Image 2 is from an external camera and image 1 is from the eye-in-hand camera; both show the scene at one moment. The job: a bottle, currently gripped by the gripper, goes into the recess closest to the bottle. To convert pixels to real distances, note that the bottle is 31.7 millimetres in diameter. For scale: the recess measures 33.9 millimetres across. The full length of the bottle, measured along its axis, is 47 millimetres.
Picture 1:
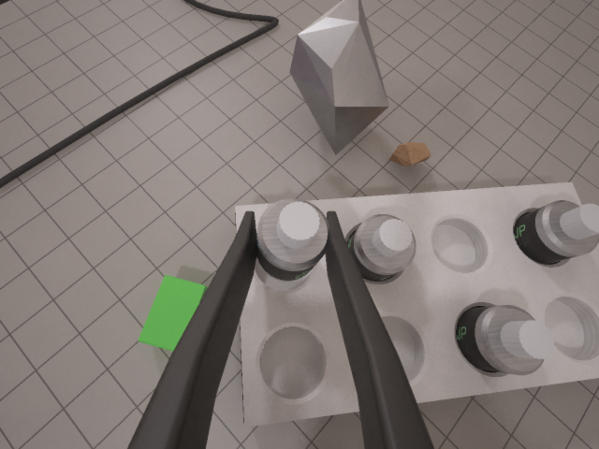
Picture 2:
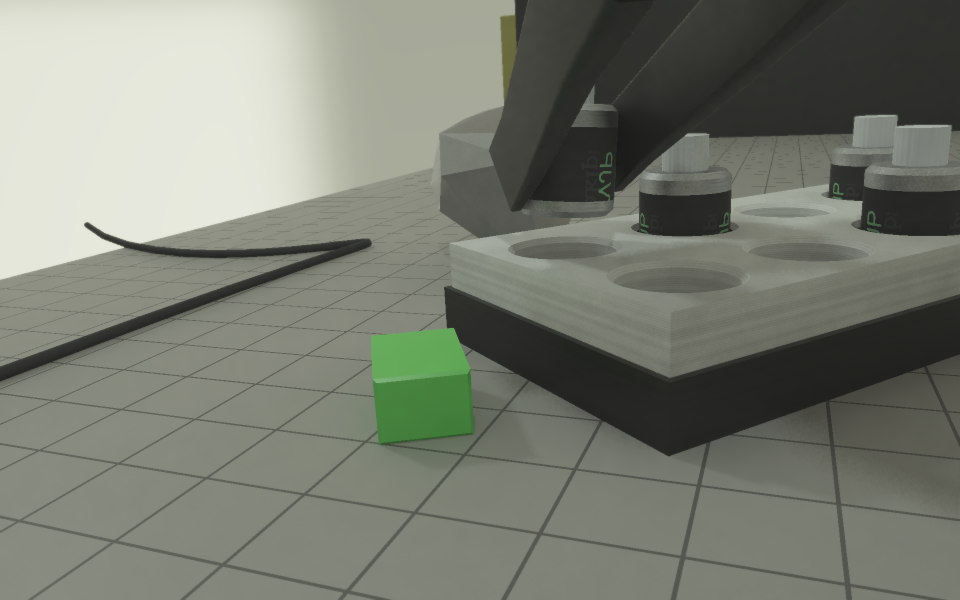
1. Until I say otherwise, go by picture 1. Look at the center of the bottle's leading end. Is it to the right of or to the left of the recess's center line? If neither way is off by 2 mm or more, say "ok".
ok
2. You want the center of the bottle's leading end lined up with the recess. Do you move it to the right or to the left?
left
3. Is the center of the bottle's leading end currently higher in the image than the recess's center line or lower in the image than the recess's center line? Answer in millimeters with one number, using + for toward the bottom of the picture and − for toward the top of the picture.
-1.6
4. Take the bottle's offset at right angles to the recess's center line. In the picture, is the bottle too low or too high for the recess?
It's too high in the picture.
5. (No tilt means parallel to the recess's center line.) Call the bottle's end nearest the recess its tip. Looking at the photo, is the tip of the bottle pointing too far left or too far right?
It's pointing too far left.
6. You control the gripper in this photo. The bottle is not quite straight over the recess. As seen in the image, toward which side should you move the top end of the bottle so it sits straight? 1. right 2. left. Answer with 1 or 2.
2
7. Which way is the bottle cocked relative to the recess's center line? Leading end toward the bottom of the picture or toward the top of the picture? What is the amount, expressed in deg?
1° down
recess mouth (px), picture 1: [284, 259]
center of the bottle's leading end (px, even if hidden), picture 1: [286, 251]
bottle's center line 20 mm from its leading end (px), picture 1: [291, 240]
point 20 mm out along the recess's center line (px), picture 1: [284, 250]
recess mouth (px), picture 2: [564, 247]
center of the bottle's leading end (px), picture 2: [564, 213]
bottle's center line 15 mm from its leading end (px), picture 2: [566, 166]
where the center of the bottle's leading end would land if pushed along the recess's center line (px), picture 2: [565, 245]
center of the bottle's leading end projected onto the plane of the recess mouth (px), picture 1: [285, 256]
